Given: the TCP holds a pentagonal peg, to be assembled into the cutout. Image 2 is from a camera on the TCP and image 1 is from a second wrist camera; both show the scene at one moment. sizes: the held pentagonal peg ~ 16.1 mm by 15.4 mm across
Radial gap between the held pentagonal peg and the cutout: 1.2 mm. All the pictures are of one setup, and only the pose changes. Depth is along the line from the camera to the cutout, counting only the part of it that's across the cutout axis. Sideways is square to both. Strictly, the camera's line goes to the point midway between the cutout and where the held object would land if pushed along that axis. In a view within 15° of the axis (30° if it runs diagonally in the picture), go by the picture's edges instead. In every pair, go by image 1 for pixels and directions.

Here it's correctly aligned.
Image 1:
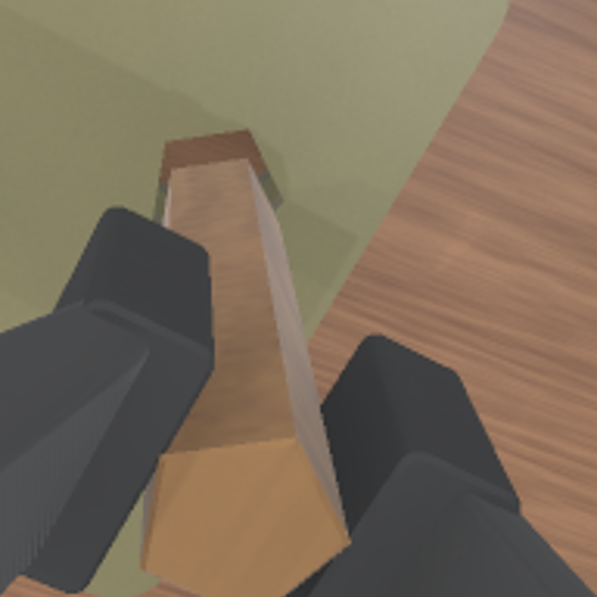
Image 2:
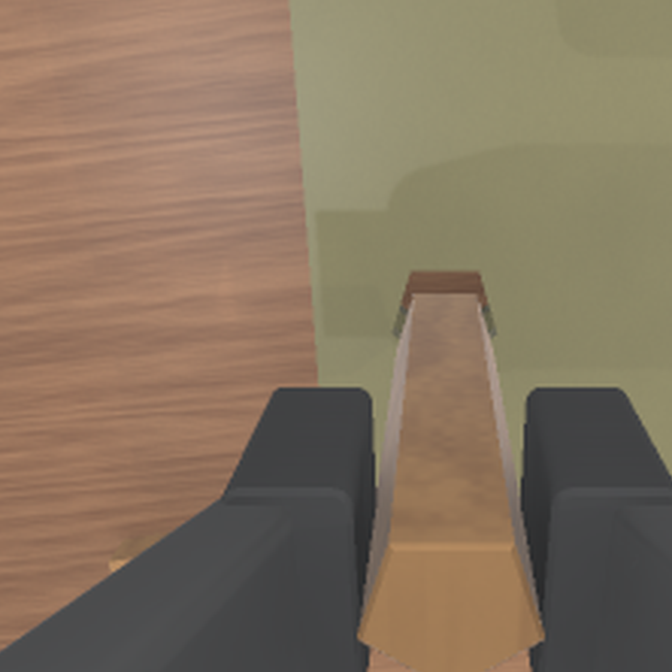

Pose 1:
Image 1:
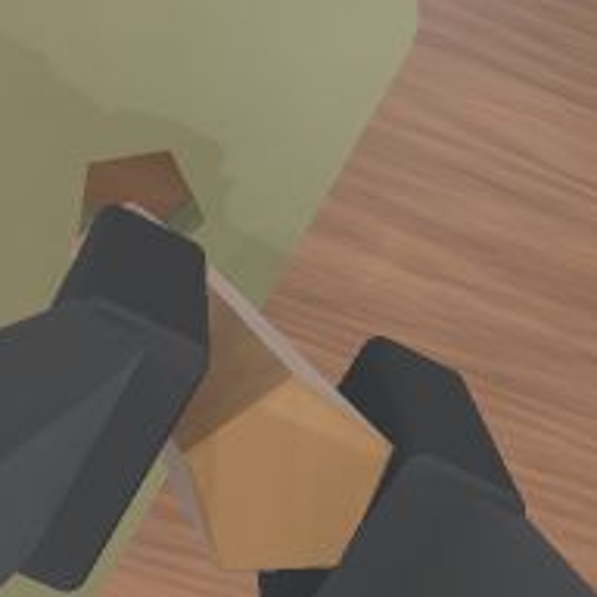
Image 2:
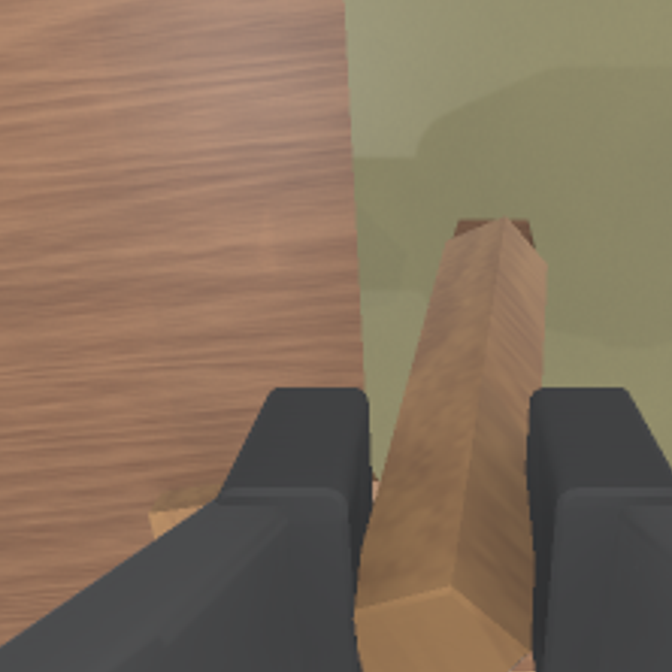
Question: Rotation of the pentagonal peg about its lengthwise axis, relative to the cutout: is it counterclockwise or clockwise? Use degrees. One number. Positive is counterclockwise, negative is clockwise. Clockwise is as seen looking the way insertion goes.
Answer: 25

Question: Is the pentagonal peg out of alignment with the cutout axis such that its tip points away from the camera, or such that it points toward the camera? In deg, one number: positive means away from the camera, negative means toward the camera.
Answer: 5

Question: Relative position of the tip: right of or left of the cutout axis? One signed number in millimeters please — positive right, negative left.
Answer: -1.5

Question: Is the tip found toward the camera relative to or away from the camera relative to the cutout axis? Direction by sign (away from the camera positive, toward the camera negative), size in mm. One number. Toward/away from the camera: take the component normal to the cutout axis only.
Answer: 3.4

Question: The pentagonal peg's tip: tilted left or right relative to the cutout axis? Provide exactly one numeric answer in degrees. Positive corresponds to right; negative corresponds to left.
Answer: -8
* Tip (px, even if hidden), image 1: (128, 261)

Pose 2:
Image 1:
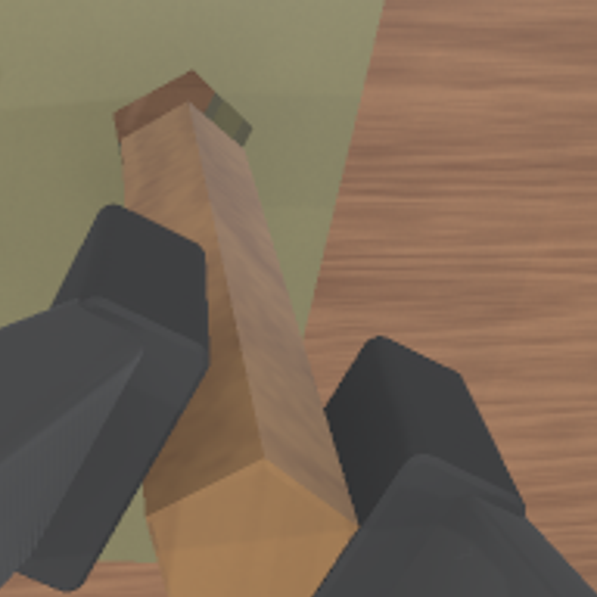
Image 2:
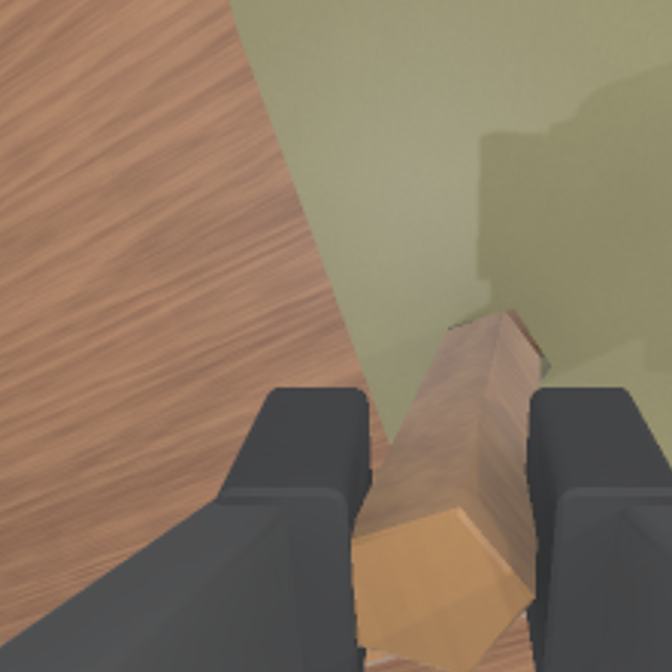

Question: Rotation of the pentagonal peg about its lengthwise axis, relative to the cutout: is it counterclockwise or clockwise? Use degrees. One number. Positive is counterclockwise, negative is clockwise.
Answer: 3

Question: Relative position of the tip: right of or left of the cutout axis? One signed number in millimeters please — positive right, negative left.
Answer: -1.0

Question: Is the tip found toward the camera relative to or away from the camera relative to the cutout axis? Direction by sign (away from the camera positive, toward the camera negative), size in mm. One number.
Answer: 1.4

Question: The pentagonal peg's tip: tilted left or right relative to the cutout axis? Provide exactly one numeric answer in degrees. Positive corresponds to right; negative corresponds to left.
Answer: 6
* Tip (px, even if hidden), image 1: (180, 162)

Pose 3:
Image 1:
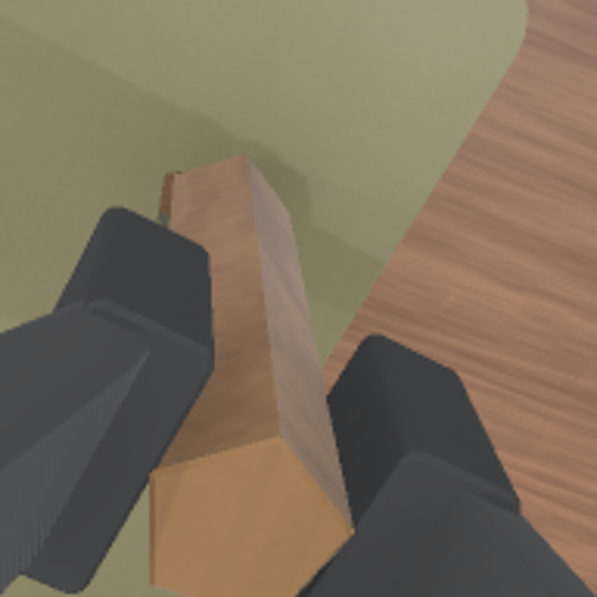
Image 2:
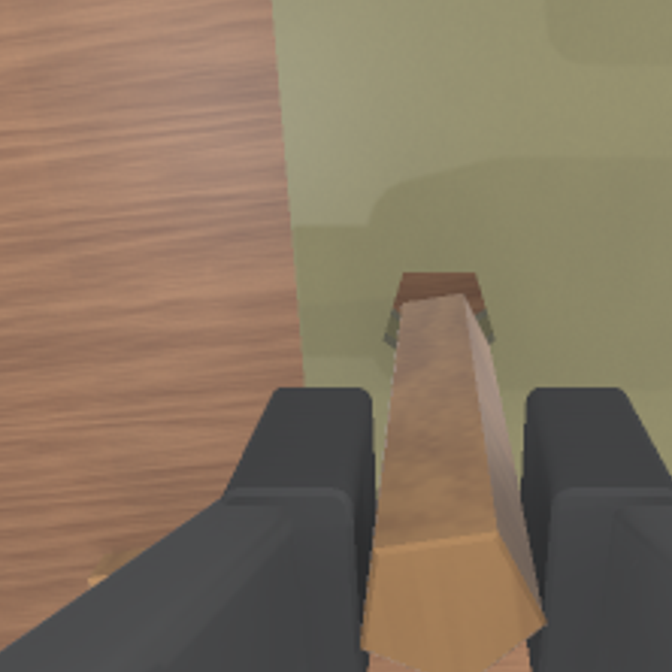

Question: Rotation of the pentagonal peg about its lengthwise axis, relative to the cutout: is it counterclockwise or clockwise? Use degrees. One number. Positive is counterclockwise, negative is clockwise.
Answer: 9

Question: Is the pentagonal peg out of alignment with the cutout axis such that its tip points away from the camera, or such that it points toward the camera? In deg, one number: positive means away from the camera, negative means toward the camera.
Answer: 0

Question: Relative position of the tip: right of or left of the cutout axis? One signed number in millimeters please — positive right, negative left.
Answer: 1.3

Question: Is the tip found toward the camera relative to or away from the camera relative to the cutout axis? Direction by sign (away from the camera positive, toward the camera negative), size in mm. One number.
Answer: -2.1

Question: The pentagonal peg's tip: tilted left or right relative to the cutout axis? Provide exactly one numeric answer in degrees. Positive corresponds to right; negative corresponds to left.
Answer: 1
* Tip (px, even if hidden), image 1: (225, 211)

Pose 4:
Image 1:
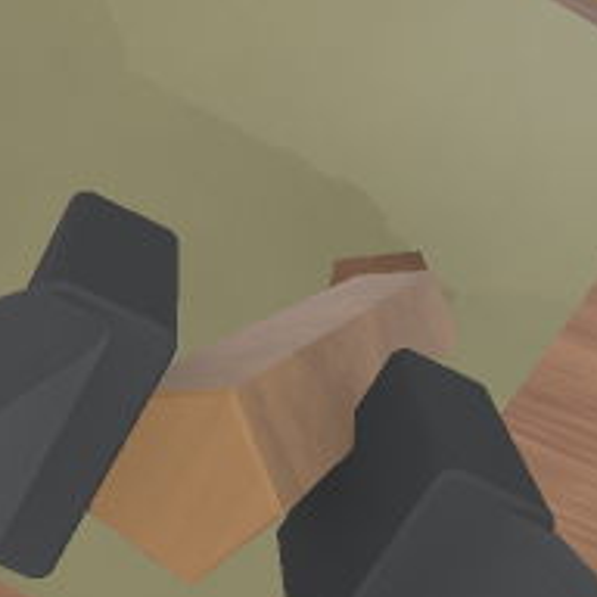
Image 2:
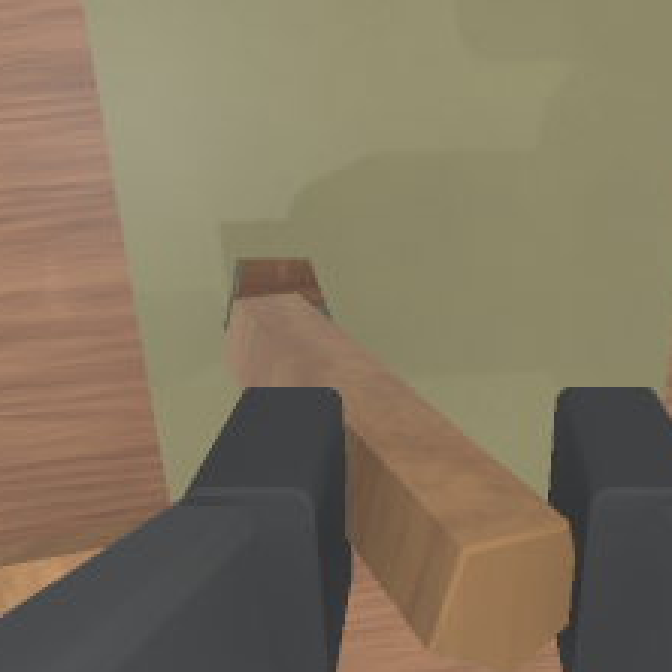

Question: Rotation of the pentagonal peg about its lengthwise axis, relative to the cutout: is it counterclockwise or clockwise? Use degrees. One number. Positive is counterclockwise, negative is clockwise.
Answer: 1

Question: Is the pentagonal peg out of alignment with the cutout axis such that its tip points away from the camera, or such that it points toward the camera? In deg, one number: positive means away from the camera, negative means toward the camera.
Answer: 14

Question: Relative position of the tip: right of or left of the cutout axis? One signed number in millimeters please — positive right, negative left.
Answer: 1.9

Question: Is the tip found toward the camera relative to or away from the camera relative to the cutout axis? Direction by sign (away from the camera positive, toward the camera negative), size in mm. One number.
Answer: -1.1

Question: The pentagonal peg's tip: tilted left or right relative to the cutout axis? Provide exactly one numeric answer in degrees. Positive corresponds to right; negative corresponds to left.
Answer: 14
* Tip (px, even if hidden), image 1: (399, 323)
